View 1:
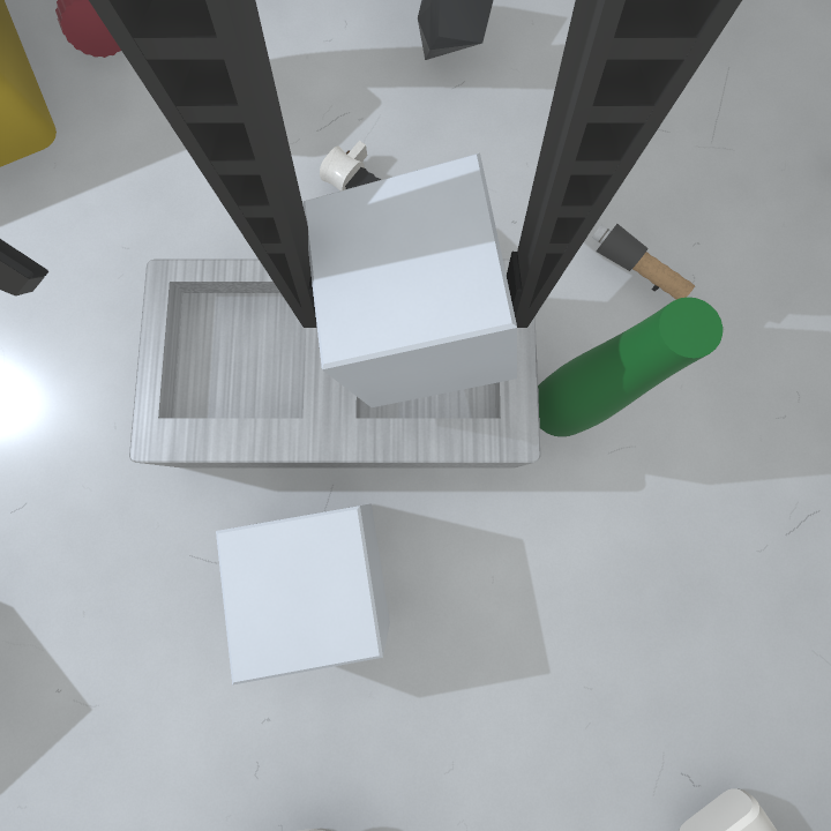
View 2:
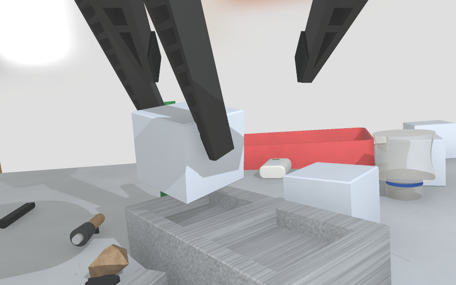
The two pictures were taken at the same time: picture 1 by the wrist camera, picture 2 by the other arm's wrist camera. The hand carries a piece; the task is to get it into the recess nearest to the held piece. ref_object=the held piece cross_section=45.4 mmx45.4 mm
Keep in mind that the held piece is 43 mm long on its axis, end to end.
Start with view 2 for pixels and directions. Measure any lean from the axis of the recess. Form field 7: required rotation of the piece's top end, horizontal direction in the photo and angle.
Left, 3°

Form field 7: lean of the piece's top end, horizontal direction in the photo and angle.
Right, 3°

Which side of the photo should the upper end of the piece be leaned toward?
The left.

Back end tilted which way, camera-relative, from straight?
Toward the camera.

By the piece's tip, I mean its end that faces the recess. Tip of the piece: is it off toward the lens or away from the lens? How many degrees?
Away from the lens, 11°

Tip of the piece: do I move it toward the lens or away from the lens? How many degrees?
Toward the lens, 11°

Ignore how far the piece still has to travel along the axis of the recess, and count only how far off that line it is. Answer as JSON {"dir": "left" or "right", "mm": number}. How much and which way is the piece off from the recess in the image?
{"dir": "left", "mm": 2.4}

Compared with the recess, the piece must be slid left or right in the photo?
Right

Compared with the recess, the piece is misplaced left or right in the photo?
Left

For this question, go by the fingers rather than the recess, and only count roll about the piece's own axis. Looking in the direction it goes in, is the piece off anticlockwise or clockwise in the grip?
anticlockwise

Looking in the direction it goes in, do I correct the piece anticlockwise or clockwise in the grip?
clockwise

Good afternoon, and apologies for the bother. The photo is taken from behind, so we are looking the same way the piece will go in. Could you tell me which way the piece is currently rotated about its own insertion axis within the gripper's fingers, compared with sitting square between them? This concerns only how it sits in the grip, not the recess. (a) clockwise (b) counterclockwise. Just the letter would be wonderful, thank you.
b

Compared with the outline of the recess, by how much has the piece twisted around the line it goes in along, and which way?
Anticlockwise, 9°.

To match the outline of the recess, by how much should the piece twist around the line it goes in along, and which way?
Clockwise, 9°.

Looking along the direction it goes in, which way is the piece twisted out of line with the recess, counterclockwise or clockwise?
It's twisted 9° counterclockwise out of line.
